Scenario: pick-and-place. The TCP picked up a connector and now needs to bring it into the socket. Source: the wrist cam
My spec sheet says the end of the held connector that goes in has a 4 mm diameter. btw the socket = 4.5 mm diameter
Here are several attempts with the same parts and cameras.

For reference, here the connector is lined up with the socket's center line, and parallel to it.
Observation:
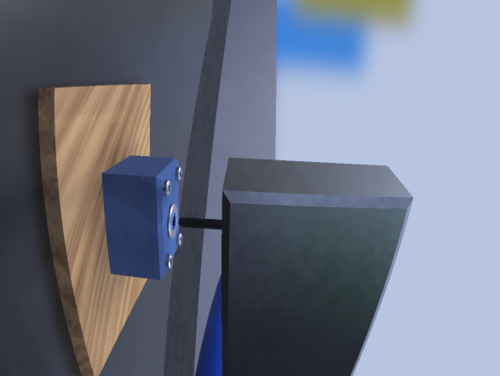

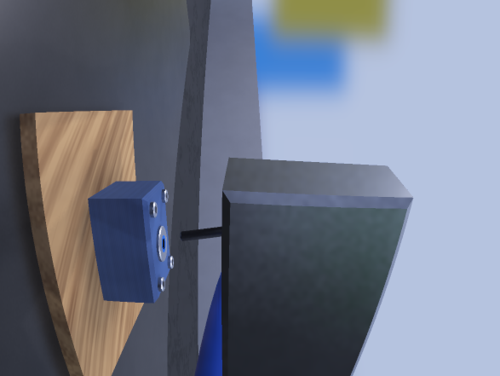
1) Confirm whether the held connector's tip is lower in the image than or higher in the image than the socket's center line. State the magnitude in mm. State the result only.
Higher, 2.9 mm
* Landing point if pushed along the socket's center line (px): [163, 236]
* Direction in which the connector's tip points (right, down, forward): [-0.99, 0.13, -0.09]

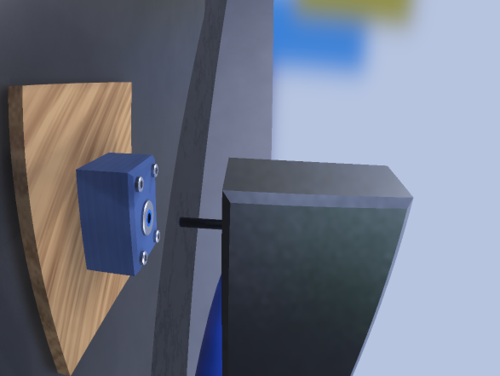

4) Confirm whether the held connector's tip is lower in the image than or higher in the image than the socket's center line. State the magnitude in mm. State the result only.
Lower, 0.6 mm
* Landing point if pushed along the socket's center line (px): [149, 219]
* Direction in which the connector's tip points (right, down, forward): [-1.00, -0.05, -0.02]

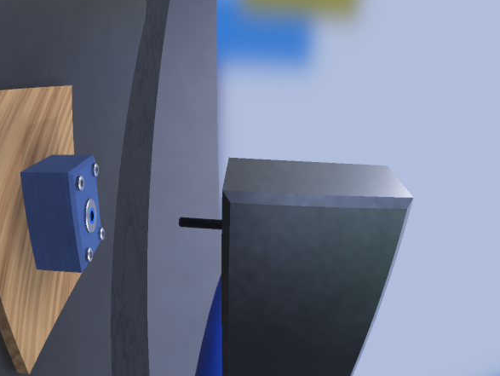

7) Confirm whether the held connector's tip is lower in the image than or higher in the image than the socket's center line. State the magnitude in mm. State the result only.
Lower, 1.9 mm
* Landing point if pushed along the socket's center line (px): [90, 220]
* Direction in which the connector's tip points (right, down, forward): [-1.00, -0.05, -0.02]

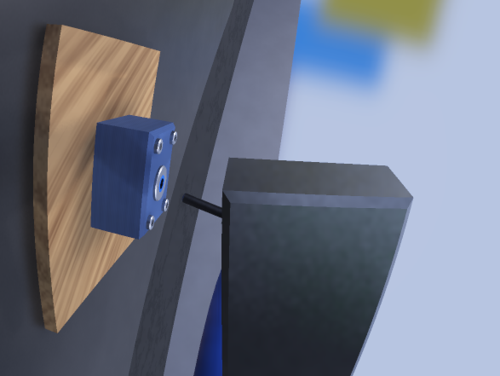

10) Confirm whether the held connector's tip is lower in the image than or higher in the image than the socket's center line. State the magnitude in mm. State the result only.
Lower, 3.5 mm
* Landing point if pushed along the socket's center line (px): [161, 192]
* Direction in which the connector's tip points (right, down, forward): [-0.93, -0.37, 0.02]

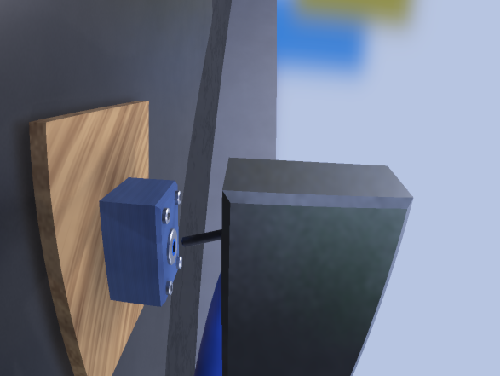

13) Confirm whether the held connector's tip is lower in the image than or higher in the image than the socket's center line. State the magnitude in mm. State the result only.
Higher, 2.1 mm
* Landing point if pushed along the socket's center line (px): [175, 241]
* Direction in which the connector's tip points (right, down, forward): [-0.97, 0.21, -0.07]
